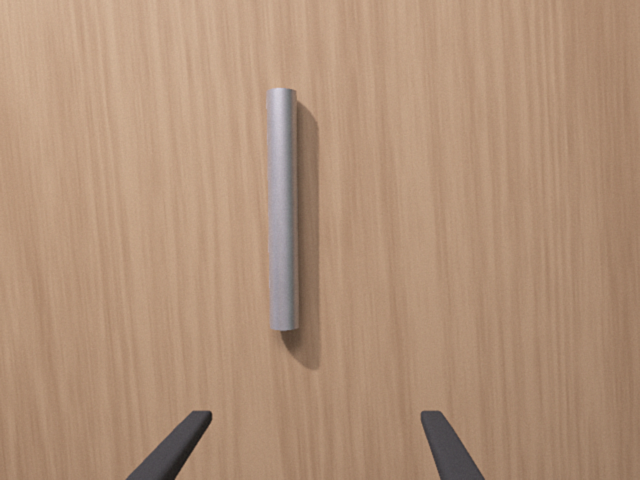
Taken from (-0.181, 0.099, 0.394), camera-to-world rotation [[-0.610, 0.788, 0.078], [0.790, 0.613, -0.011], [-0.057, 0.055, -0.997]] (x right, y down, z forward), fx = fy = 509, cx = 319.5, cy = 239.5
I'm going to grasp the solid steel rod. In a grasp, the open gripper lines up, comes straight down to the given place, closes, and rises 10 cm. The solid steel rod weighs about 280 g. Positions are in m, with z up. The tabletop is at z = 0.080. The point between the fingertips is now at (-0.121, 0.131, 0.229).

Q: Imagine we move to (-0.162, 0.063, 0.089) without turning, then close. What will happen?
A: It's held firmly, and lifts cleanly.

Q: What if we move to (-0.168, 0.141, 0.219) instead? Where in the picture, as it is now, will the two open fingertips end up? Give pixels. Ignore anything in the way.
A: (322, 316) and (525, 314)

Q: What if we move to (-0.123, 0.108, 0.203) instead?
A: (186, 348) and (365, 347)

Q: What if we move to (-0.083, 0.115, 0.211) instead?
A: (131, 446) and (313, 447)
